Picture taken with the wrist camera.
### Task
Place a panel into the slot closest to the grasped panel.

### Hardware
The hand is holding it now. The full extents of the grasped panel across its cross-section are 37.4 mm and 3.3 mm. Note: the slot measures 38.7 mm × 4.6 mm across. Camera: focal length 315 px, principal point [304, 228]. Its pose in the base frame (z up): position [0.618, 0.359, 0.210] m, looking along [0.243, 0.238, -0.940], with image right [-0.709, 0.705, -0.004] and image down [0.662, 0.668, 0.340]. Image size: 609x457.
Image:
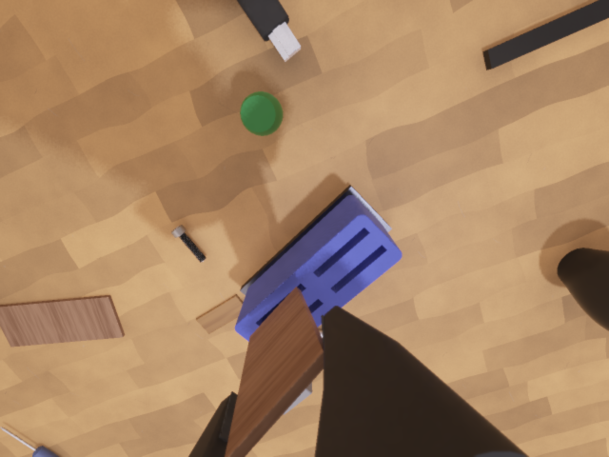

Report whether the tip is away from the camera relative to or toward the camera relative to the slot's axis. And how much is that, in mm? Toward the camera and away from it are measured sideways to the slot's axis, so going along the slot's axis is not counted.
Toward, 2.2 mm
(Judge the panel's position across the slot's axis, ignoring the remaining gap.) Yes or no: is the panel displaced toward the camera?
Yes
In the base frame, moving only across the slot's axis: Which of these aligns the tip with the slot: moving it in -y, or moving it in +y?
+y
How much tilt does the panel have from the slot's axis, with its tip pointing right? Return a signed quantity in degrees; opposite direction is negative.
-3
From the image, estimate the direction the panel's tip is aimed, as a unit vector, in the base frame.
[0.31, 0.16, -0.94]
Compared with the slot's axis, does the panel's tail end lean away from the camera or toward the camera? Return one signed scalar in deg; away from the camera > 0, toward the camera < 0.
-21
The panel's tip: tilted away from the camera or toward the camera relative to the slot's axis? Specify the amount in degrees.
Away, 21°
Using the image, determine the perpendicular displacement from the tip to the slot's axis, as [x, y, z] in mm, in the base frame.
[0.5, 3.1, 0.0]
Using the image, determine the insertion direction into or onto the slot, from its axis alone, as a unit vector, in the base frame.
[0.00, 0.00, -1.00]
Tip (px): [275, 313]
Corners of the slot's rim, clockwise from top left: [255, 323], [300, 283], [306, 288], [261, 327]
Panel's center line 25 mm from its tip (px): [275, 327]
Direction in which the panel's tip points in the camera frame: [-0.10, 0.00, 0.99]
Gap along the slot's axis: 10.7 mm
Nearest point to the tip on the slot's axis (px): [278, 316]
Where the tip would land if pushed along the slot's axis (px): [277, 302]
